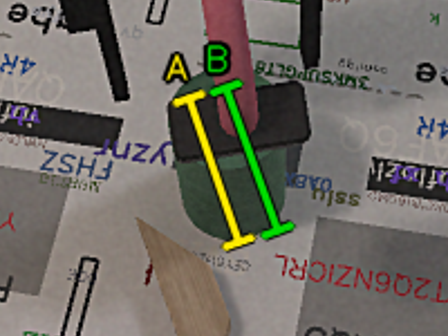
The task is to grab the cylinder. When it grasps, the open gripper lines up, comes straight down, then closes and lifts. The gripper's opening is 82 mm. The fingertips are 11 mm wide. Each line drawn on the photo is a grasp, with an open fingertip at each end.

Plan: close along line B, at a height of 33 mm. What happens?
It's held firmly, and lifts cleanly.
